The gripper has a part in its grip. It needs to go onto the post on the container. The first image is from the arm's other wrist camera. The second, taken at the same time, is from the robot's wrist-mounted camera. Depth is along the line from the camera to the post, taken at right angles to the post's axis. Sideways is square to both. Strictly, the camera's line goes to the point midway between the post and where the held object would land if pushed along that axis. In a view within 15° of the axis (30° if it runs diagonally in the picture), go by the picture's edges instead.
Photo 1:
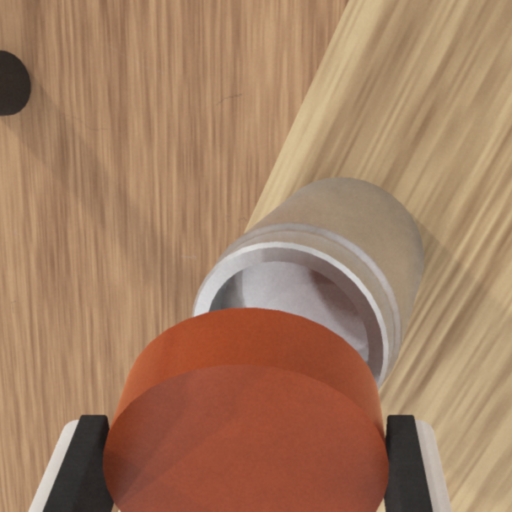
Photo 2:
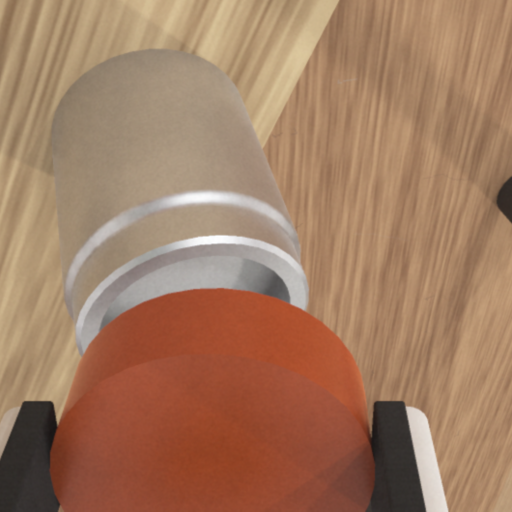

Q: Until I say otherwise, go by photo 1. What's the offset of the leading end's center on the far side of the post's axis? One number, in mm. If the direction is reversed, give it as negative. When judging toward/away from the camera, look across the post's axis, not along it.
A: 4.4
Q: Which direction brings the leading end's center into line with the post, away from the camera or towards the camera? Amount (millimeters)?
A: Towards, 4.4 mm
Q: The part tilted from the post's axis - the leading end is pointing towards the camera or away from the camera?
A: Towards
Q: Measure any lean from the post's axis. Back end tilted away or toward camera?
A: away
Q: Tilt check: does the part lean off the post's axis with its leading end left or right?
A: Left
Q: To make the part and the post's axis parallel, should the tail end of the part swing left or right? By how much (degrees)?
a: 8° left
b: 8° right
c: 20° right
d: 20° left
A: d
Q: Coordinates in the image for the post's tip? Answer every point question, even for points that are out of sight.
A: (284, 342)
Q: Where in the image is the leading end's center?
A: (252, 411)
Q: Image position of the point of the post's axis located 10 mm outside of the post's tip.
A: (272, 361)
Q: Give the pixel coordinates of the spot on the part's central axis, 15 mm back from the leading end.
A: (247, 467)
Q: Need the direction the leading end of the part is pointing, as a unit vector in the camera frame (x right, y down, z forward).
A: [0.00, -0.44, 0.90]
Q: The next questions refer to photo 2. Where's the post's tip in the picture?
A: (197, 324)
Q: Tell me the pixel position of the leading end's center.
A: (219, 404)
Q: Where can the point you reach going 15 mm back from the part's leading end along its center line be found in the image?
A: (213, 470)
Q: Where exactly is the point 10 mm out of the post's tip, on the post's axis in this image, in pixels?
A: (206, 362)
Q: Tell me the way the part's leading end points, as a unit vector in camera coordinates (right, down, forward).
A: [0.00, -0.44, 0.90]
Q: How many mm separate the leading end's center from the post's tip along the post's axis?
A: 23.4 mm
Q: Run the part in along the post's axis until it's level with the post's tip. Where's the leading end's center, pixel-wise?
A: (196, 309)
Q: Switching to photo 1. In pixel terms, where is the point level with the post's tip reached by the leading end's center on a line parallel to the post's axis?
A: (284, 361)
